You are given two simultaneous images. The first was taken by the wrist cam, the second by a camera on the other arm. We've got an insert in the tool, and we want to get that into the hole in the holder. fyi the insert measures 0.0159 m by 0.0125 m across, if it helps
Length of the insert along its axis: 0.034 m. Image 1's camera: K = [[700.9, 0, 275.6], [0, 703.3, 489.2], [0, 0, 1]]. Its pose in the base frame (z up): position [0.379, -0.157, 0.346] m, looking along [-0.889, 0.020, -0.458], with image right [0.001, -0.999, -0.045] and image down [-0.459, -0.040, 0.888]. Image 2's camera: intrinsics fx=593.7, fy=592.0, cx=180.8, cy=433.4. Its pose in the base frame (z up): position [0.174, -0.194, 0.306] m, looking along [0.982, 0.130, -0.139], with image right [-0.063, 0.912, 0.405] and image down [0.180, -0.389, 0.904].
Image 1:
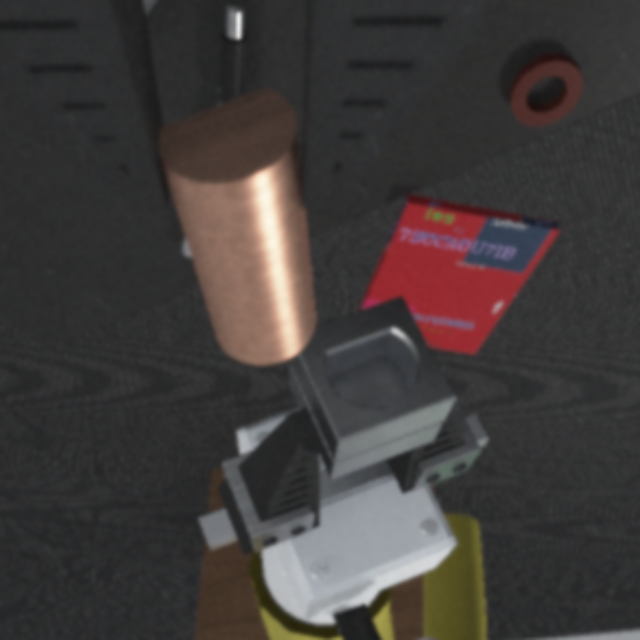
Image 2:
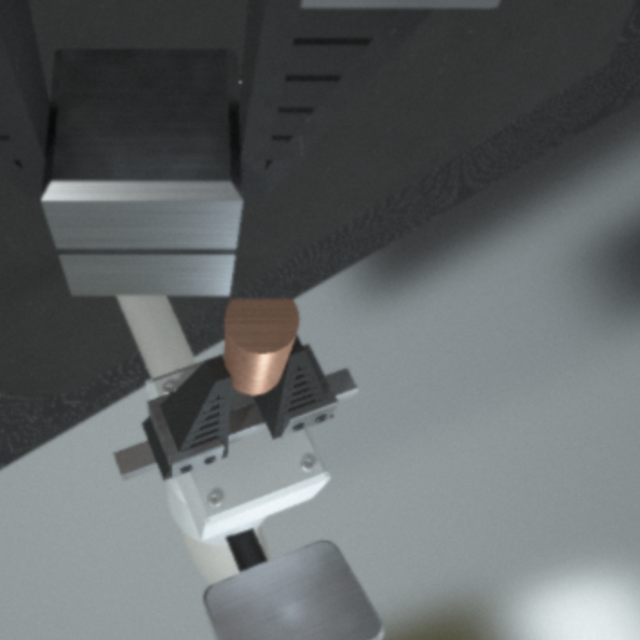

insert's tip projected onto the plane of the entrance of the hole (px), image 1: (268, 403)

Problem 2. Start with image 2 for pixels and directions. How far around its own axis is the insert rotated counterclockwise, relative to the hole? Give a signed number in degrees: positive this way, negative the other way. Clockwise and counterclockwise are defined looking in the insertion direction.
1

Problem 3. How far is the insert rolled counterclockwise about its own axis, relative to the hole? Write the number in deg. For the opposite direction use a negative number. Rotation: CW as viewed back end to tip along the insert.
1
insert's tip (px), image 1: (265, 322)
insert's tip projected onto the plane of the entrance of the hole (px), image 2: (284, 231)
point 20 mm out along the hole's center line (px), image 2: (156, 295)

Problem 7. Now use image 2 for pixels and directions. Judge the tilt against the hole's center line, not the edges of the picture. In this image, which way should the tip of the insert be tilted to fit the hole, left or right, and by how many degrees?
Right, 3 degrees

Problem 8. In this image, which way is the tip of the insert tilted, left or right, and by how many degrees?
Left, 3 degrees
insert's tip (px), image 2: (262, 318)
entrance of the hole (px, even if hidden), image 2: (151, 230)
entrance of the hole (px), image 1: (371, 364)

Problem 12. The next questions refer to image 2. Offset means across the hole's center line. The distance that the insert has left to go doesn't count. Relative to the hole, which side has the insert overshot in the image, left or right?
Right

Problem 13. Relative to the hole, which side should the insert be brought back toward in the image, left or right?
Left
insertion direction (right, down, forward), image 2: [0.00, -0.32, -0.95]
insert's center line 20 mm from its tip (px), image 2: (256, 349)
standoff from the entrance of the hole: 29 mm

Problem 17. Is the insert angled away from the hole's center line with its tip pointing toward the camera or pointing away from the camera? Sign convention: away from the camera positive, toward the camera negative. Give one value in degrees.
-8

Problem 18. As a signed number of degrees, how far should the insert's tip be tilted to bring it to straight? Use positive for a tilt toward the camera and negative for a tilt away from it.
-8°
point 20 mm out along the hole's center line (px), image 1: (386, 308)
